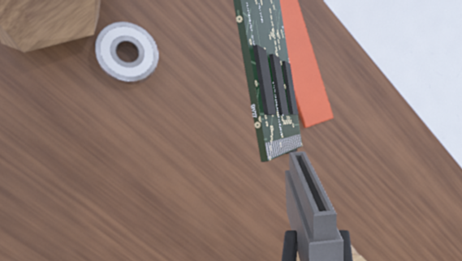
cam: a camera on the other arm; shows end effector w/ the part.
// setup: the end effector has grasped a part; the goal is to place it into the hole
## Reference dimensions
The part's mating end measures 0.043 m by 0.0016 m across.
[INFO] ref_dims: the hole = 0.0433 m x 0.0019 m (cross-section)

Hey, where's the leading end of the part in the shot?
(285, 153)

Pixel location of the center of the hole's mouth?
(308, 177)

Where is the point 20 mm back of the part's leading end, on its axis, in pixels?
(273, 76)

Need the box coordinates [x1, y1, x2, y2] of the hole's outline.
[295, 153, 327, 210]

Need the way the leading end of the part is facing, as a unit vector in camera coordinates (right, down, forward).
[0.15, 0.97, 0.17]

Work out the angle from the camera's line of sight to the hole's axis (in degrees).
68

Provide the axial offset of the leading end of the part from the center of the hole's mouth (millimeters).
9.9

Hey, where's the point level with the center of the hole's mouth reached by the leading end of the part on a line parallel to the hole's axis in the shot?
(287, 187)

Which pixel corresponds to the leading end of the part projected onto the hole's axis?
(308, 144)

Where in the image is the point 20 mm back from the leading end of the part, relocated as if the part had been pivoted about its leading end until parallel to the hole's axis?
(282, 76)

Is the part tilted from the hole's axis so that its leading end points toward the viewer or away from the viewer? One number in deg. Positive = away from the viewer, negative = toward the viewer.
-15

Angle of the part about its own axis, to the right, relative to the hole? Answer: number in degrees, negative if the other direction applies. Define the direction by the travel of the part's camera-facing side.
-18

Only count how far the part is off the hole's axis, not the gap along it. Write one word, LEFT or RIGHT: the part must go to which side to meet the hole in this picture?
RIGHT

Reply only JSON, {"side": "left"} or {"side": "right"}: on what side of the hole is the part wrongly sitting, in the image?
{"side": "left"}

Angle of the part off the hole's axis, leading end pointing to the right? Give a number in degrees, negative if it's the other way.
7

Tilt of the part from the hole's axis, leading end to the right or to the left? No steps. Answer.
Right

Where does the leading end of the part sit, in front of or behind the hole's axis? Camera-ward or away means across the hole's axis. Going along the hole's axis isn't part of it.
In front

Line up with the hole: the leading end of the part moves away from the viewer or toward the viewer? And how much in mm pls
6.7 mm away

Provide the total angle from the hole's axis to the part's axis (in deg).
17
